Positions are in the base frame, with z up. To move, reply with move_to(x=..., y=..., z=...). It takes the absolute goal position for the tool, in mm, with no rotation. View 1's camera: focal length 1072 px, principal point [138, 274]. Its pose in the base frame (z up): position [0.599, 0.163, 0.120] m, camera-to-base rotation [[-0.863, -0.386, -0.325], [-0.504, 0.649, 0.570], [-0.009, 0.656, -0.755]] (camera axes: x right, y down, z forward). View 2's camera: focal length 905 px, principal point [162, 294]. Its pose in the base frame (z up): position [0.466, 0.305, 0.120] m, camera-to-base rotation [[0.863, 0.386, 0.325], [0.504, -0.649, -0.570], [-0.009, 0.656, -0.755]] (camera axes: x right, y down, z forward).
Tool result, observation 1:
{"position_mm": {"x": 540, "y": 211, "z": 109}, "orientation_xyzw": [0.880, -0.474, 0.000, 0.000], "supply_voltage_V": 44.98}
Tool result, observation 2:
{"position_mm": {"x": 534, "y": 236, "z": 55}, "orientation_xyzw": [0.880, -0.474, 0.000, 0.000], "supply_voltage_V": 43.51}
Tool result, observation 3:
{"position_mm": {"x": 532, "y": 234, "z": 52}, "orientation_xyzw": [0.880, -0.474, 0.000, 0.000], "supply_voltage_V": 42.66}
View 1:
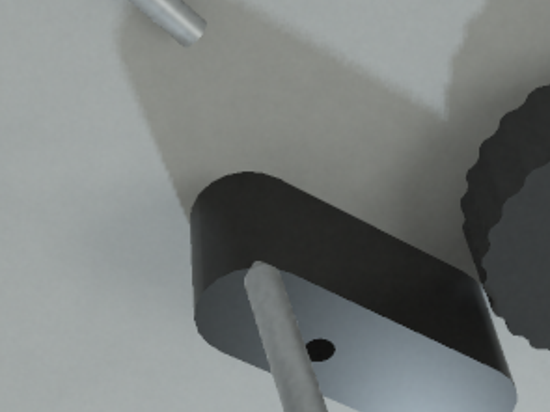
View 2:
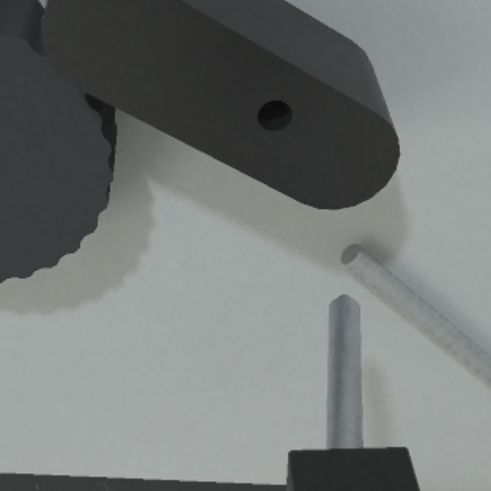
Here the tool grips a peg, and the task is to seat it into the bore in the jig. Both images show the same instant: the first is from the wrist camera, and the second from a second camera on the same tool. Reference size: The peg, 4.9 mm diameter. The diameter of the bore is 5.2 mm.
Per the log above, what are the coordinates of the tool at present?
{"x": 532, "y": 234, "z": 52}
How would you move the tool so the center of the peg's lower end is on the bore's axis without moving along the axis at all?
move_to(x=508, y=251, z=52)
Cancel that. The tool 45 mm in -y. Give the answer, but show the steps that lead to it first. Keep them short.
Now at {"x": 532, "y": 234, "z": 52}
Move by {"x": 0, "y": -45, "z": 0}
x: 532 + 0 = 532
y: 234 - 45 = 189
z: 52 + 0 = 52
Final answer: move_to(x=532, y=189, z=52)
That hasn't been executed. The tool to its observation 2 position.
move_to(x=534, y=236, z=55)
